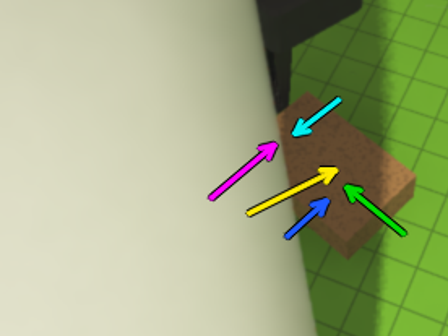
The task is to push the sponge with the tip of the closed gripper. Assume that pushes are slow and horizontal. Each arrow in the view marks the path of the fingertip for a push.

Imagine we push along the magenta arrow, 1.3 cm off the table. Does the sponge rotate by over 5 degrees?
Yes.
